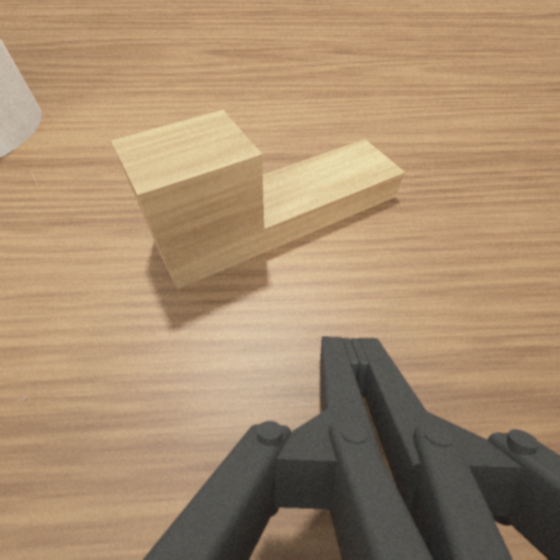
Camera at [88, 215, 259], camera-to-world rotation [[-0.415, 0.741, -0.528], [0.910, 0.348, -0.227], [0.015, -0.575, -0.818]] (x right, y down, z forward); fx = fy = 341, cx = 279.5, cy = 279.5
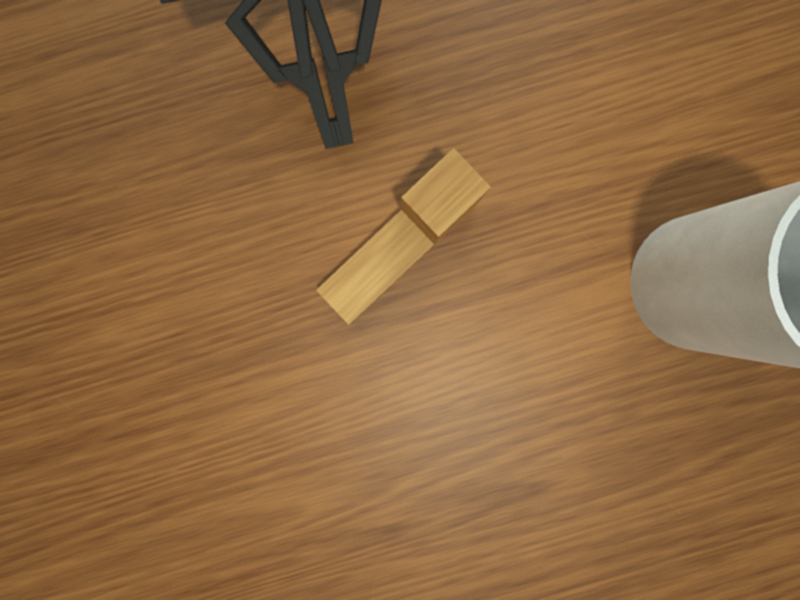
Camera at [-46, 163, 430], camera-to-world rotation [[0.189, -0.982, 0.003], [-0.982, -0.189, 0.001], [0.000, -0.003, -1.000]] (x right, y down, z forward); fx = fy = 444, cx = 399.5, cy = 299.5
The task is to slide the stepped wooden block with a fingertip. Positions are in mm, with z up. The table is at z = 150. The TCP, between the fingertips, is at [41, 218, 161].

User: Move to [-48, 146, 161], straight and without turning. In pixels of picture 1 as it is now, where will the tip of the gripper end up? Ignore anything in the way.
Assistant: [264, 141]

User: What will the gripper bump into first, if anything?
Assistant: The stepped wooden block

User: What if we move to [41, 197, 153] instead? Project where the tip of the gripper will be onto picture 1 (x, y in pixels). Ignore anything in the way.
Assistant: [285, 337]

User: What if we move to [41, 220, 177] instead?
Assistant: [368, 333]
